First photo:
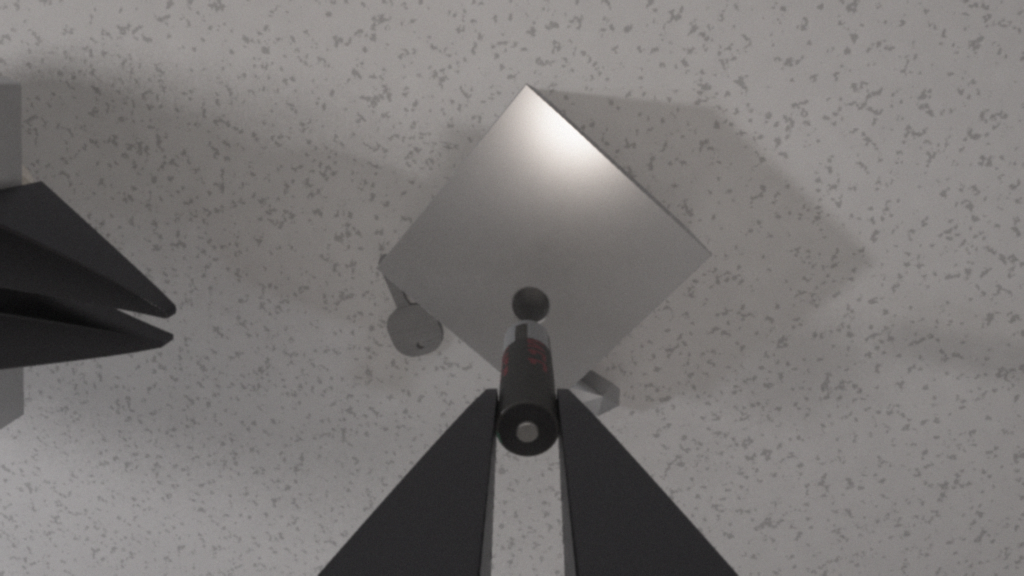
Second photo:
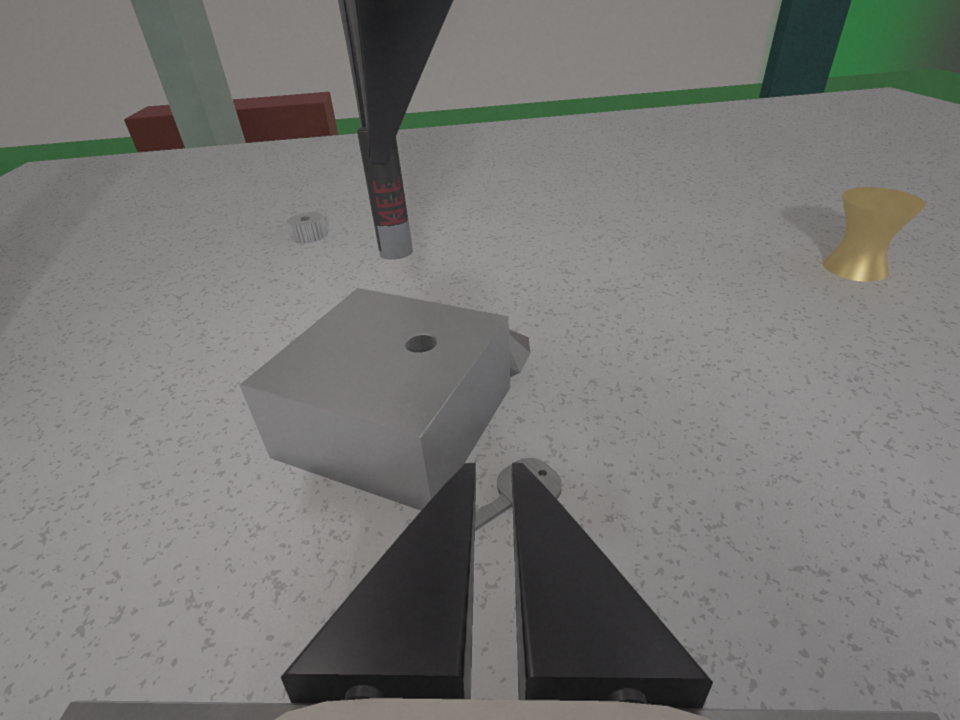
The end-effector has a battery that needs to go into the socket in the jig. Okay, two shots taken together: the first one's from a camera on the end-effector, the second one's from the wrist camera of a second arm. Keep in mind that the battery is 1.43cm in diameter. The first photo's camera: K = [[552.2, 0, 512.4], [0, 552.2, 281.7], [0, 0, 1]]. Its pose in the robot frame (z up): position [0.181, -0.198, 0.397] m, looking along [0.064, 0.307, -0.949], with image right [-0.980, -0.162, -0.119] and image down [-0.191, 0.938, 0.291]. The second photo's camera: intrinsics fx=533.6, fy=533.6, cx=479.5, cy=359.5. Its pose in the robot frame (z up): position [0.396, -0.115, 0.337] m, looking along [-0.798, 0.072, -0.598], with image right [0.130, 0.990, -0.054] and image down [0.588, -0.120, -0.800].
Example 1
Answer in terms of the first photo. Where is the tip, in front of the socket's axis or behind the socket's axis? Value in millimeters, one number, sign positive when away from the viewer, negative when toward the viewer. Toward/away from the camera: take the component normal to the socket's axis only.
-5

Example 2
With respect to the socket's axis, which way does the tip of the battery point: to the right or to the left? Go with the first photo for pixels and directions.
Left

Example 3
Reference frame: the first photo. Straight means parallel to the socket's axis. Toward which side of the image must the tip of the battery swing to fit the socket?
Right

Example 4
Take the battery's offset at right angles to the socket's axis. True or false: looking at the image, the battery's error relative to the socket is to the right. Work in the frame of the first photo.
True
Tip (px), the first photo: (527, 341)
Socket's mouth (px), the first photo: (530, 305)
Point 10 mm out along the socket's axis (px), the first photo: (528, 314)
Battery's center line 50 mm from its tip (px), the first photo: (527, 430)
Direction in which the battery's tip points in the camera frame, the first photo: [0.02, -0.30, 0.95]
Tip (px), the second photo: (396, 254)
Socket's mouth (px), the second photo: (420, 342)
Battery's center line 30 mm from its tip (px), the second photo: (384, 181)
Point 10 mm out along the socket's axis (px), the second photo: (418, 324)
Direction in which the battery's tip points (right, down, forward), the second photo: [0.08, 0.85, 0.52]
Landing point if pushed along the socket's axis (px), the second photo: (410, 341)
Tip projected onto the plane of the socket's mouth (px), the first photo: (538, 295)
